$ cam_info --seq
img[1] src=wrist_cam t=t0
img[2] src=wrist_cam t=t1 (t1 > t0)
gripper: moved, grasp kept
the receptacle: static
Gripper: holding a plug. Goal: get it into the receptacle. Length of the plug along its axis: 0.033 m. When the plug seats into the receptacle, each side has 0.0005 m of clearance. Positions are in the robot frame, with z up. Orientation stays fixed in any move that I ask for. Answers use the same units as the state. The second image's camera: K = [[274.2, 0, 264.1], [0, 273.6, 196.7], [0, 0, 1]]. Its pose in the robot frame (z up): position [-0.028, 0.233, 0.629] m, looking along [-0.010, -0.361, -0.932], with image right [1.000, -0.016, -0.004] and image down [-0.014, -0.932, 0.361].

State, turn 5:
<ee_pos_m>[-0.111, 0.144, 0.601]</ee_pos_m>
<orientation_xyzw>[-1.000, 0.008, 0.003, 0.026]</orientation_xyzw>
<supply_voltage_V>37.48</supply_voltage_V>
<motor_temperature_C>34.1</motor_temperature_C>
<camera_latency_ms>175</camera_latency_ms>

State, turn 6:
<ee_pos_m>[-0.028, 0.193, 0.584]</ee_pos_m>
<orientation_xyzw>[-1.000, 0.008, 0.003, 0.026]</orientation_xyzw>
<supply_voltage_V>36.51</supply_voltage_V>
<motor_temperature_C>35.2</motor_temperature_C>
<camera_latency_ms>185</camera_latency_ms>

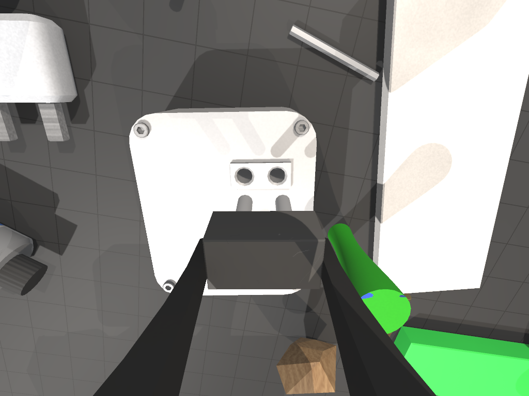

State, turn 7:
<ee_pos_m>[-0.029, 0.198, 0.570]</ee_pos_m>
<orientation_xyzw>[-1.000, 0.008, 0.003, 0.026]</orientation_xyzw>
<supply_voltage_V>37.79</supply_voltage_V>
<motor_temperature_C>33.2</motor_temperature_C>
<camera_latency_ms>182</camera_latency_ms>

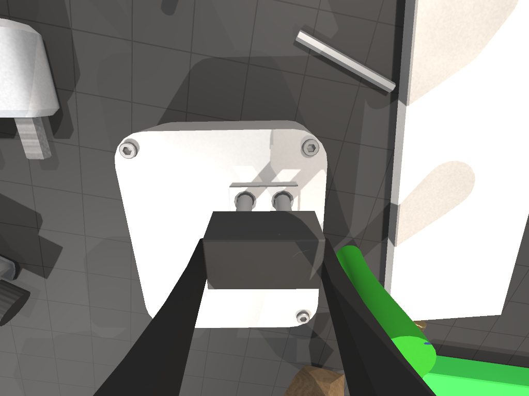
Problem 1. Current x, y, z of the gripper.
[-0.029, 0.198, 0.570]
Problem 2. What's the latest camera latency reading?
182 ms
